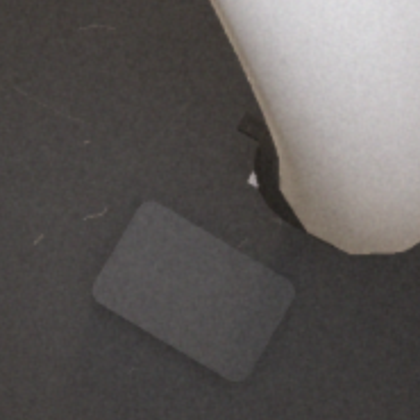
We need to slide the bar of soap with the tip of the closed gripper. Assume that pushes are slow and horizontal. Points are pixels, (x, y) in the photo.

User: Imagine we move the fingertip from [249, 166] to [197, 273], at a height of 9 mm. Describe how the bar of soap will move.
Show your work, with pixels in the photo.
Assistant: In the photo, it goes mostly down.
The center of mass is at [192, 290].
The push's line passes through the center of mass.
Pushing down, through the center of mass, slides it with almost no turn.
Answer: It slides along with almost no turn.
